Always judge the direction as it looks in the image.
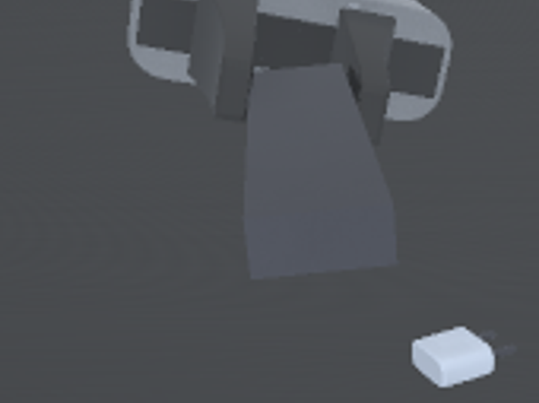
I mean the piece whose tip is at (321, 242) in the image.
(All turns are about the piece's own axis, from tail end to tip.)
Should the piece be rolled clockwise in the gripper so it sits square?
Yes
